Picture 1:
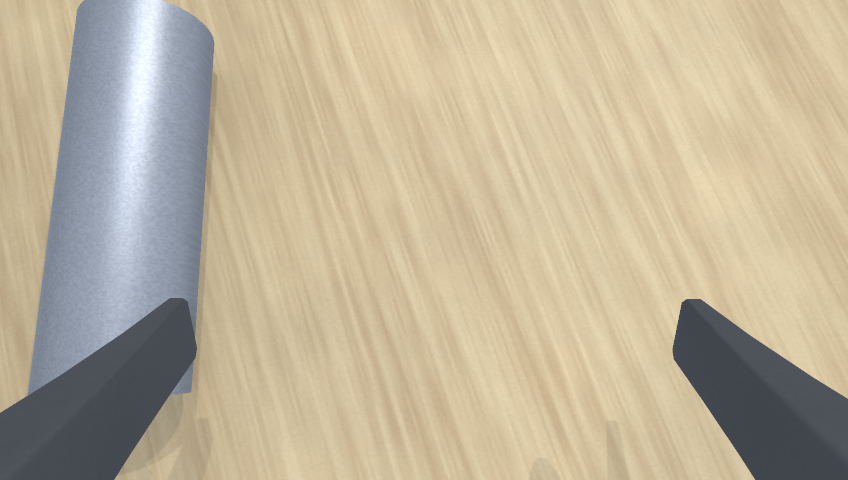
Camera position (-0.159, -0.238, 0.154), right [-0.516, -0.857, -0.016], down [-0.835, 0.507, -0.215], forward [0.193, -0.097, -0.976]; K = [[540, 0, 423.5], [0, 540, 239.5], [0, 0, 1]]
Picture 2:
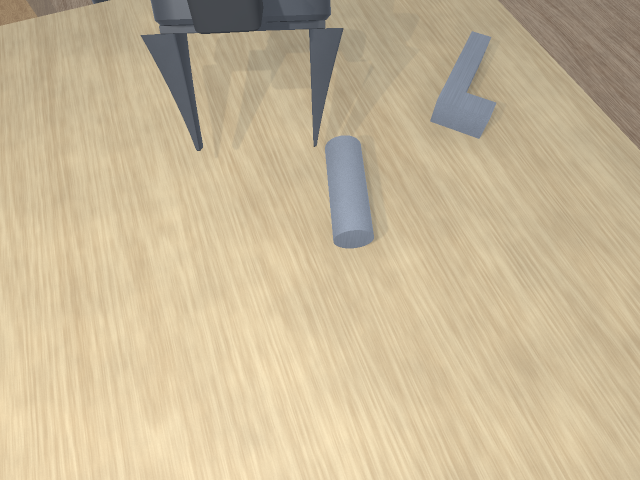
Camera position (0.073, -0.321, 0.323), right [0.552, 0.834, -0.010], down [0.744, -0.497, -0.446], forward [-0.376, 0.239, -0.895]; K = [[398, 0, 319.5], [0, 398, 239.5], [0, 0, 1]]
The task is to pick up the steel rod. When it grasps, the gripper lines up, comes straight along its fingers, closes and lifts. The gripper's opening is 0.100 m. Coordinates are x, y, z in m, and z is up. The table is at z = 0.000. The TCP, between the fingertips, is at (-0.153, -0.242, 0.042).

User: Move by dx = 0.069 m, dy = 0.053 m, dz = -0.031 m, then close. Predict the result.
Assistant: It's held firmly, and lifts cleanly.
